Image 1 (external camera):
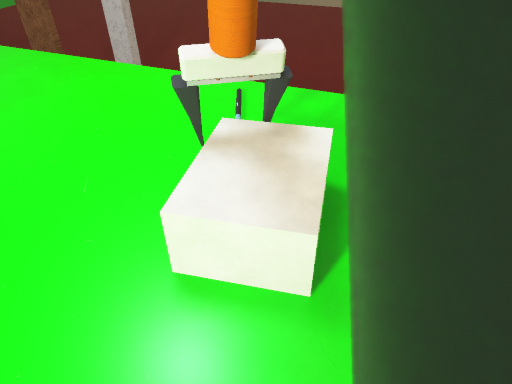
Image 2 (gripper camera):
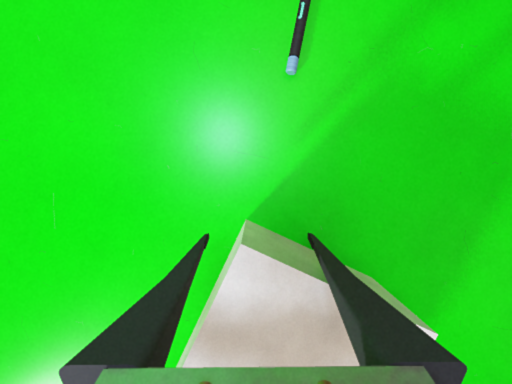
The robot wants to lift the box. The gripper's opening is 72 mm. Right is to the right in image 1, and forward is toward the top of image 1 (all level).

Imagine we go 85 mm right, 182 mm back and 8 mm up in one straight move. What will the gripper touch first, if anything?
The box
